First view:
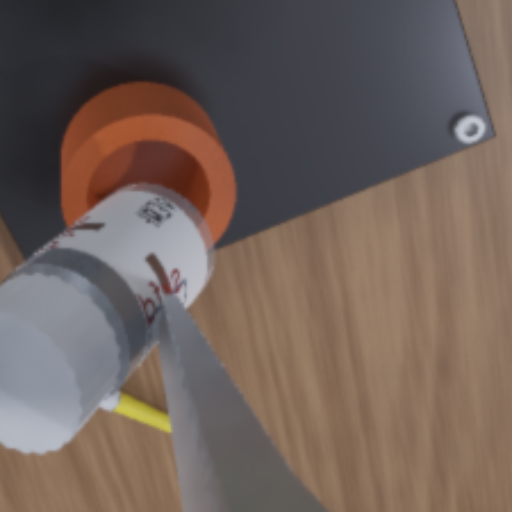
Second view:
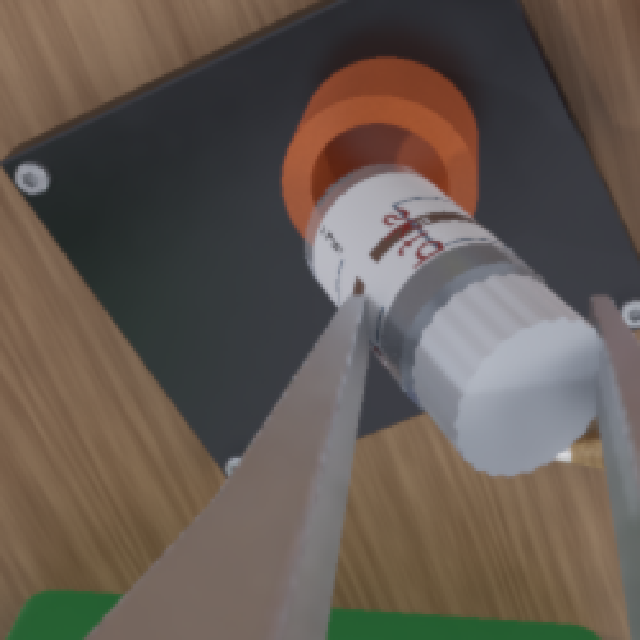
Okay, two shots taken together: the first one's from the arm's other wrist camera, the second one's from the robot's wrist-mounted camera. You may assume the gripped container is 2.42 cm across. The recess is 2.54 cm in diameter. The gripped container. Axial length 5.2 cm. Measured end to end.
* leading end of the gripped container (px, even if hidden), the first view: [157, 240]
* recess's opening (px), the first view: [148, 197]
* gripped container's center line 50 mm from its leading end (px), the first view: [17, 375]
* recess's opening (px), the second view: [380, 187]
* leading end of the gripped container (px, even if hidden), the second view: [369, 226]
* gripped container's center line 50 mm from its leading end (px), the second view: [527, 390]
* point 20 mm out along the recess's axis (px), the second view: [369, 239]
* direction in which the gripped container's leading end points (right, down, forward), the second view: [-0.49, -0.37, 0.79]
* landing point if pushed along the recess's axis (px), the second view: [379, 183]
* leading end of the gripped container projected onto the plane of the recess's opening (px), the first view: [148, 201]
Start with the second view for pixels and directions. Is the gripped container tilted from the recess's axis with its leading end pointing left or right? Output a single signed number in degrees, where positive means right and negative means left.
-29
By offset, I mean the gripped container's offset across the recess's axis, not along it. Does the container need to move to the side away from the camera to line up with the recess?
Yes
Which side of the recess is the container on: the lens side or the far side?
the lens side
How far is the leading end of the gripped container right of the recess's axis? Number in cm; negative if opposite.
-0.04
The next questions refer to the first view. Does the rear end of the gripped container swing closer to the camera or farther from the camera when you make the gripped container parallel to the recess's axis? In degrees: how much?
farther, 8°
